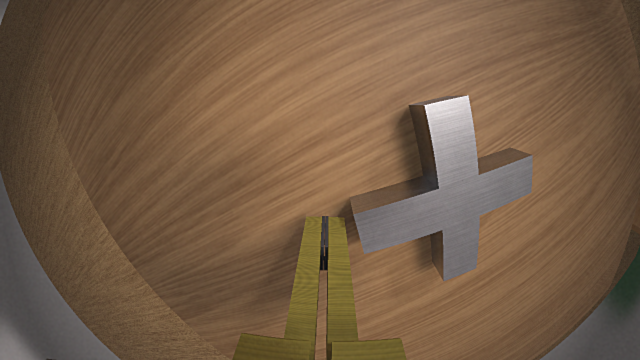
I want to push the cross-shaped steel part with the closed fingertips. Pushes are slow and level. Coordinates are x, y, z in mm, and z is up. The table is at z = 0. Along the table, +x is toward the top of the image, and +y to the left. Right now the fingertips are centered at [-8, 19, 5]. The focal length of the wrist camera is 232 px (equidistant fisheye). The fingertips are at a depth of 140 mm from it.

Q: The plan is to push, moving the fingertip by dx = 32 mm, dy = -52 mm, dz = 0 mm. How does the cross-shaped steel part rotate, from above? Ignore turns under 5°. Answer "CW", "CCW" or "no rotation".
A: CW

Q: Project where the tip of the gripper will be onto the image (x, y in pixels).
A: [413, 178]

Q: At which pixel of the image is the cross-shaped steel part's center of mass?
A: [451, 195]

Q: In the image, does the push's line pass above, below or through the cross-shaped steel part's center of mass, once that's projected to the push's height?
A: Above it
